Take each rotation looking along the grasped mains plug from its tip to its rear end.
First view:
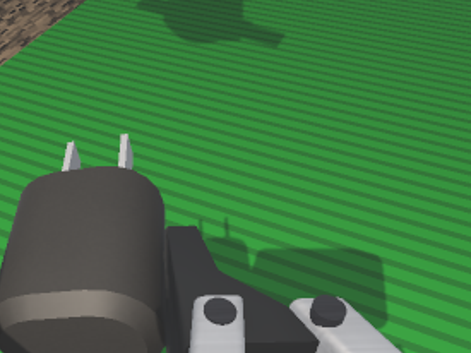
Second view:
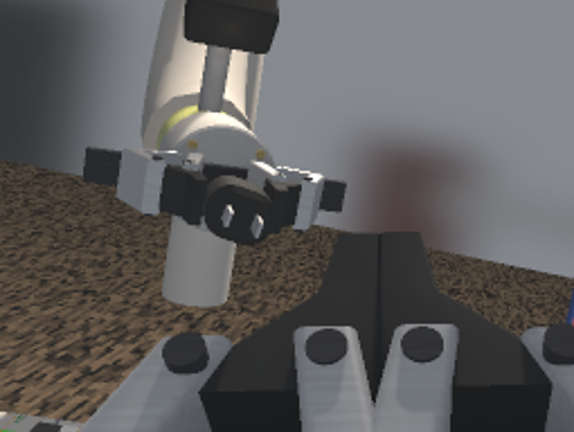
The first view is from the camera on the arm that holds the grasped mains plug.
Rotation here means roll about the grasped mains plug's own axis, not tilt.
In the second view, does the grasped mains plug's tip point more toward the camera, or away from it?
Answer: toward

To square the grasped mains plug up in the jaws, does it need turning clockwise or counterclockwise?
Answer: counterclockwise
